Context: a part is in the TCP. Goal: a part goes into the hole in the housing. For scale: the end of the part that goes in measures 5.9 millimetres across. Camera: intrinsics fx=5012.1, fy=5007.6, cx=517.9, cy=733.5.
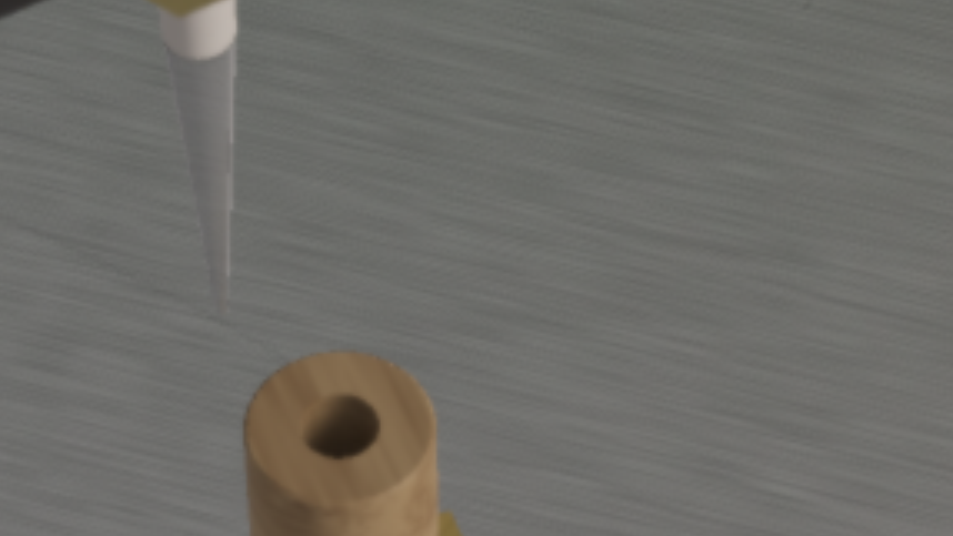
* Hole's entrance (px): [339, 426]
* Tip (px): [221, 309]
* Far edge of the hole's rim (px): [337, 393]
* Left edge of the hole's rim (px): [299, 428]
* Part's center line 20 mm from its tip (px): [211, 188]
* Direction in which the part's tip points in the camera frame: [-0.01, 0.44, 0.90]
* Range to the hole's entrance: 45.6 cm
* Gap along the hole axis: 12.6 mm
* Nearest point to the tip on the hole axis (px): [336, 342]
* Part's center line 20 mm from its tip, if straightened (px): [211, 167]
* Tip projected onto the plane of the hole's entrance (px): [227, 393]

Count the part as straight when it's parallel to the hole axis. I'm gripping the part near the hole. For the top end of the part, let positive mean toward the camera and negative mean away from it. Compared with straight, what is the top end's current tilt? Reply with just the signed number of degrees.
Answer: 6

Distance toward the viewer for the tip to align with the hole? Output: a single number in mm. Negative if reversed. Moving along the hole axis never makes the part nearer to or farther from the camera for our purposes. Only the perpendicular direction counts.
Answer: 4.4

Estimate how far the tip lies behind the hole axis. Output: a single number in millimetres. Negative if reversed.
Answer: 4.4
